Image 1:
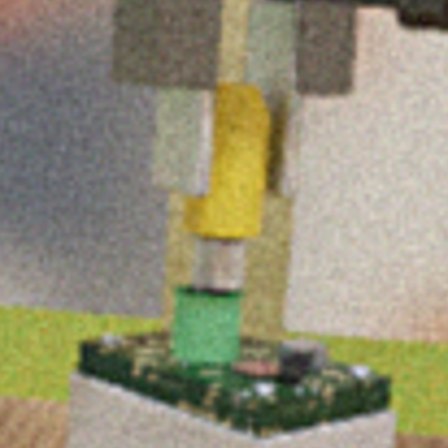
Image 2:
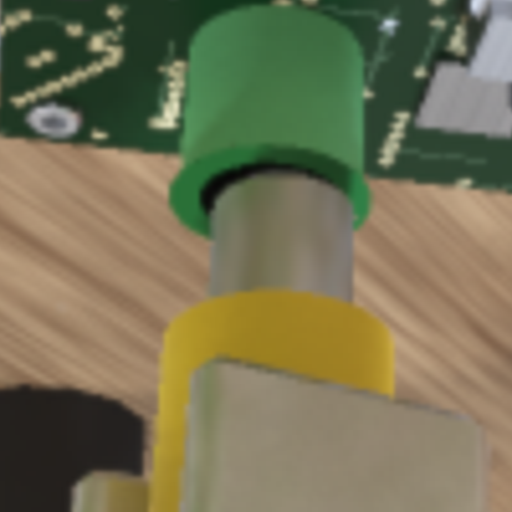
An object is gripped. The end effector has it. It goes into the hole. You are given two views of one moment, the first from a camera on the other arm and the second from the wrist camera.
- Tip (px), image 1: (216,291)
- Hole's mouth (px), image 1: (209,291)
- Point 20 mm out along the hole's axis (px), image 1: (215,205)
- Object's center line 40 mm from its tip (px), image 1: (229,117)
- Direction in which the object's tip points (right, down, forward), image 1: [-0.07, 0.99, 0.09]
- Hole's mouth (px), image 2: (270,200)
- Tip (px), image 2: (284,196)
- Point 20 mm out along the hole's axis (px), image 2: (261,420)
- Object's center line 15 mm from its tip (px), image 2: (278,357)
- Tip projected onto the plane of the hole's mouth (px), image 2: (284,194)
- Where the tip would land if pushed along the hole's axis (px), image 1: (216,291)
